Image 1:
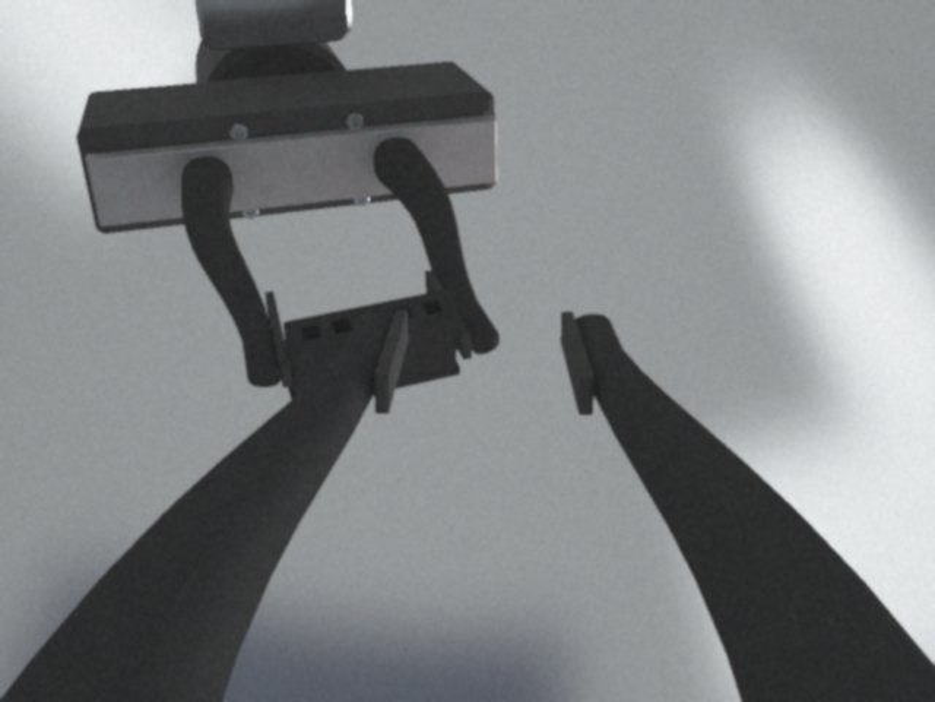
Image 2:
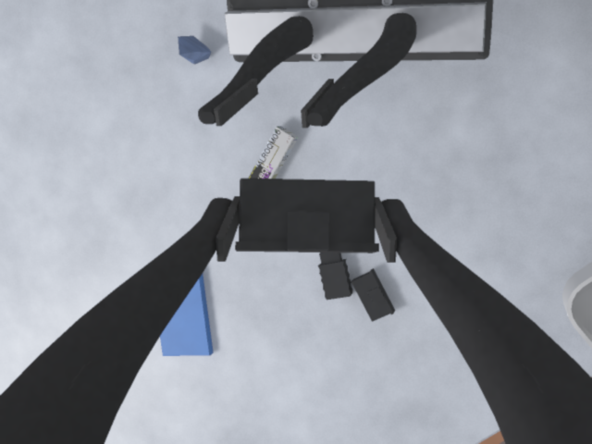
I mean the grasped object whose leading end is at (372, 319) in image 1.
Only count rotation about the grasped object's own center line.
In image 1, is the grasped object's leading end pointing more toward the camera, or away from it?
toward

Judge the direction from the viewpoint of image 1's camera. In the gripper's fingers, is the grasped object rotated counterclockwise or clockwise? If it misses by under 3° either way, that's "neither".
counterclockwise

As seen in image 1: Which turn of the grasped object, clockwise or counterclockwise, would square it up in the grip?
clockwise
